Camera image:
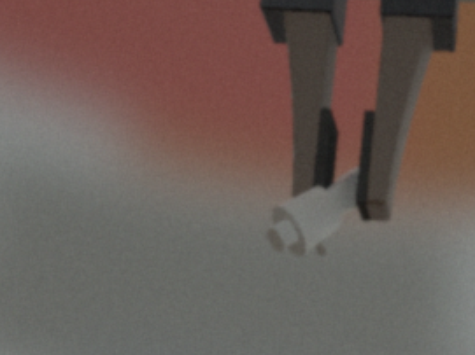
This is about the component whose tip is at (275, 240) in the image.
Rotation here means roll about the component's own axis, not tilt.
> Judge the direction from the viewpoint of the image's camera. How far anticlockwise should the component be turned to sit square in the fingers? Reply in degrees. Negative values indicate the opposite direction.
-31
